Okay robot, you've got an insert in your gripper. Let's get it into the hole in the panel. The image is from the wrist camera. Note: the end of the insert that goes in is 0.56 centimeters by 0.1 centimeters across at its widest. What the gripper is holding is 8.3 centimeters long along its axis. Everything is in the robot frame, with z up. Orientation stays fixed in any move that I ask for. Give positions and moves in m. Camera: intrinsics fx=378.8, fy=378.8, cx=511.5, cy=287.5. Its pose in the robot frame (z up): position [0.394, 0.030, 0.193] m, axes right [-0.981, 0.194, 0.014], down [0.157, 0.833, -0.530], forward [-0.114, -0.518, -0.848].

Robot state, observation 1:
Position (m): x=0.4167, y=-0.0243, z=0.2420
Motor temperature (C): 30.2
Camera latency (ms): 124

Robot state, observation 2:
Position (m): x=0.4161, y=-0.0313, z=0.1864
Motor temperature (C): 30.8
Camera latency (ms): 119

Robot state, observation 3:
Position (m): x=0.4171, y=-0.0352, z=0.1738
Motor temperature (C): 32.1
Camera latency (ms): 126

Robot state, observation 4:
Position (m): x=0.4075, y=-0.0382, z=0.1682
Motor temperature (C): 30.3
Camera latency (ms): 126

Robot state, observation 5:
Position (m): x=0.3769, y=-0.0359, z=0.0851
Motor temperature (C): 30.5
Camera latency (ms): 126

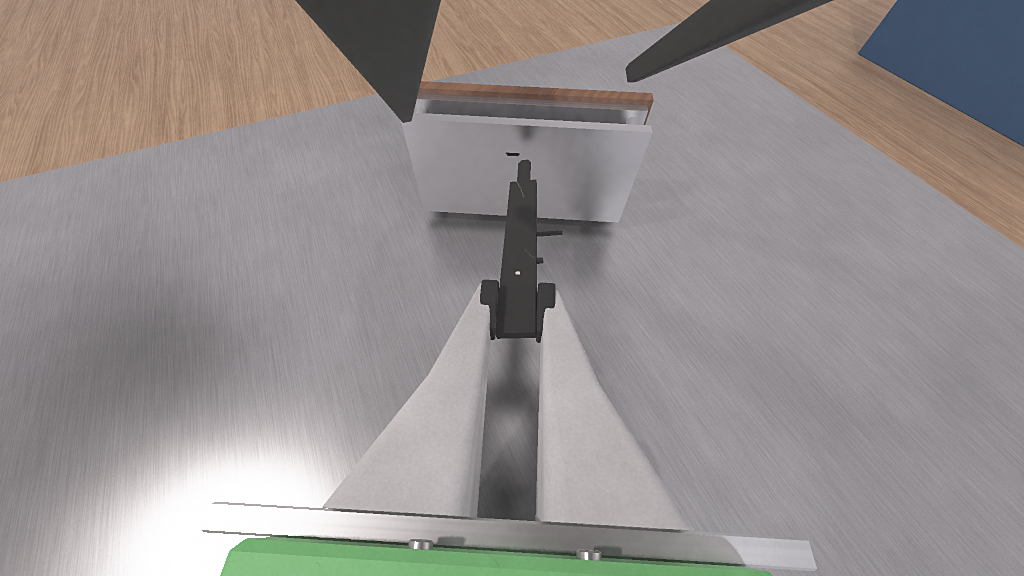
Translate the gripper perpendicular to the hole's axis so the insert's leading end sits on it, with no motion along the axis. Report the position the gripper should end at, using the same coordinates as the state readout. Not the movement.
x=0.3823, y=-0.0374, z=0.0824

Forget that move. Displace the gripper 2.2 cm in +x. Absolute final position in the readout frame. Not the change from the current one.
x=0.3989, y=-0.0359, z=0.0851

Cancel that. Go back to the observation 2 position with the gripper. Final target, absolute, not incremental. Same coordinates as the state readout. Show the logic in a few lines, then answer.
Now at x=0.3769, y=-0.0359, z=0.0851
Move by x=0.0392, y=0.0046, z=0.1013
x: 0.3769 + 0.0392 = 0.4161
y: -0.0359 + 0.0046 = -0.0313
z: 0.0851 + 0.1013 = 0.1864
So: x=0.4161, y=-0.0313, z=0.1864
